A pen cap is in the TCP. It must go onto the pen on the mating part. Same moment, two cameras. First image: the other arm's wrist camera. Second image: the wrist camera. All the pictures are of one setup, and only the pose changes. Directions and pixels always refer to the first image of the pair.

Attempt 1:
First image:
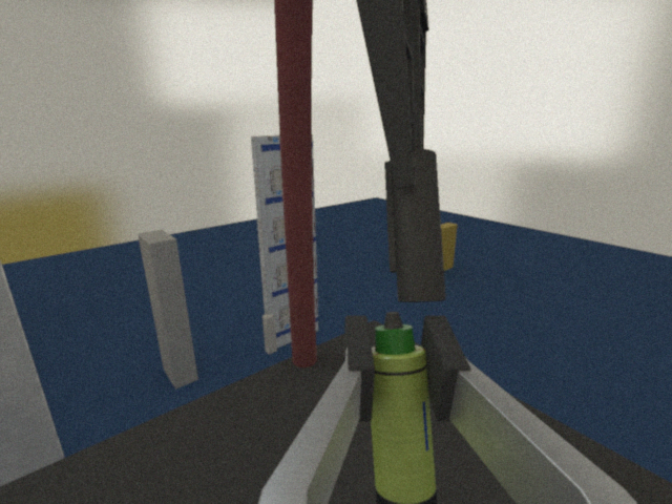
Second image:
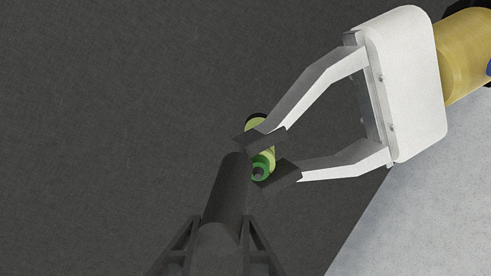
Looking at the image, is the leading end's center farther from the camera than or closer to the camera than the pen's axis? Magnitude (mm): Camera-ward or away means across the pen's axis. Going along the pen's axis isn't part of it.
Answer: 10 mm farther

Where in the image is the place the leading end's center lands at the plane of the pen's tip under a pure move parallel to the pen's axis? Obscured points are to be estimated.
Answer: (422,307)

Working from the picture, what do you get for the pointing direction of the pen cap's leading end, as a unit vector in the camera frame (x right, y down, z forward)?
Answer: [0.03, 0.99, -0.10]

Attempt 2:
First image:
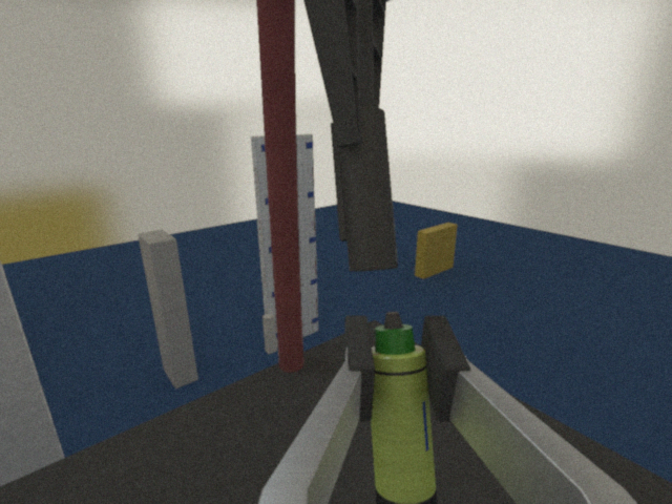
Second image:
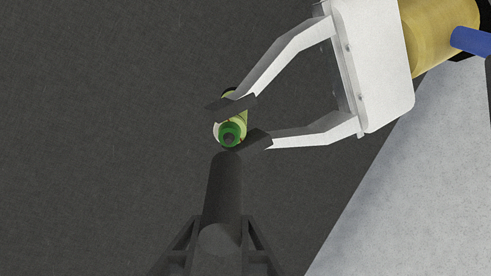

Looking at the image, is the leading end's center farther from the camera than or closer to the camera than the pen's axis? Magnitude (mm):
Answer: 1 mm farther

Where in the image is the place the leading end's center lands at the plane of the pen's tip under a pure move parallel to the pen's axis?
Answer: (376,313)

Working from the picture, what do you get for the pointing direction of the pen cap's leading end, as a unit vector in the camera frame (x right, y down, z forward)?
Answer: [0.08, 1.00, -0.01]

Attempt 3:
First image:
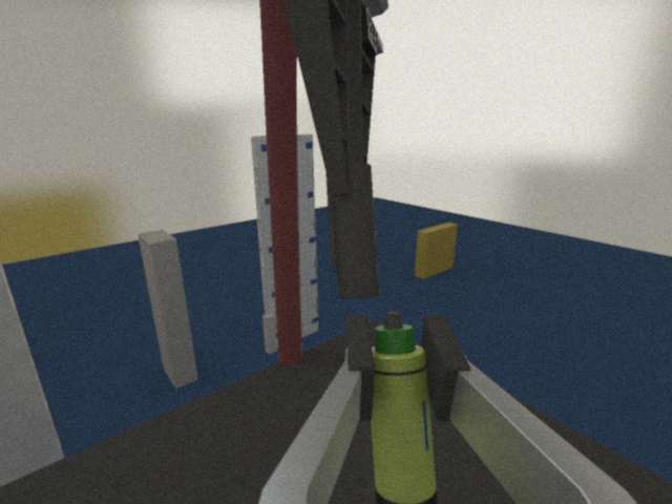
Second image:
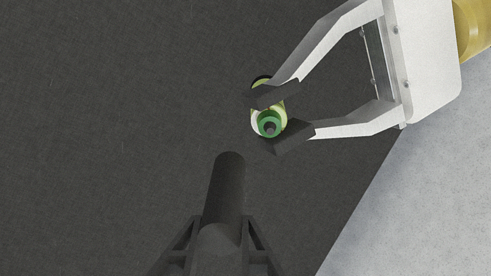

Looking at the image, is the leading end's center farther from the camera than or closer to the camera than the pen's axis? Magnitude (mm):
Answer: 25 mm farther

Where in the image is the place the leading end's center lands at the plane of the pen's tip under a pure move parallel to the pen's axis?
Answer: (359,306)

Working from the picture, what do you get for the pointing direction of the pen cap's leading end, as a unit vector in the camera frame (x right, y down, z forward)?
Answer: [0.06, 1.00, -0.05]

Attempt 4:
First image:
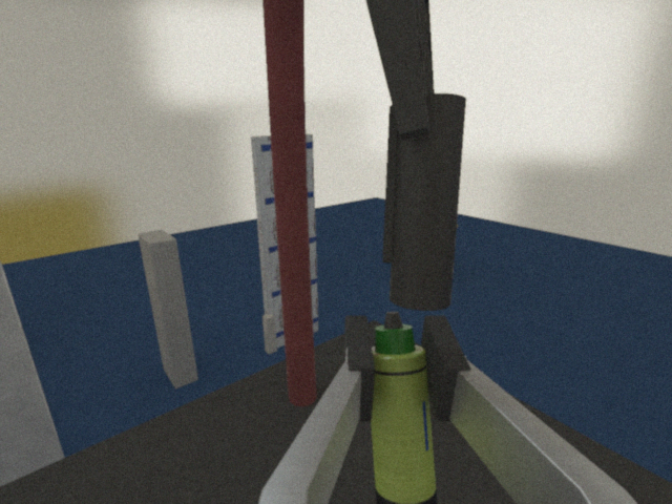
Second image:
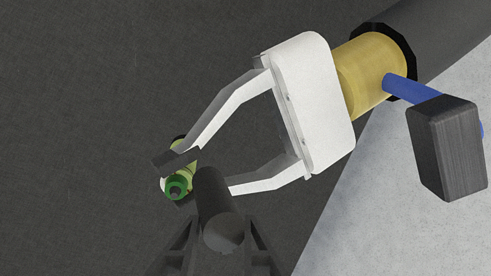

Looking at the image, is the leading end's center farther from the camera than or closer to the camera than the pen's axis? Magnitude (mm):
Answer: 22 mm closer

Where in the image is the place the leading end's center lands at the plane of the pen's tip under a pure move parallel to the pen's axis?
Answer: (421,321)

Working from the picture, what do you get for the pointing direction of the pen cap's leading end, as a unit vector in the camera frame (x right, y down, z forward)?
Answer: [-0.02, 0.98, 0.17]
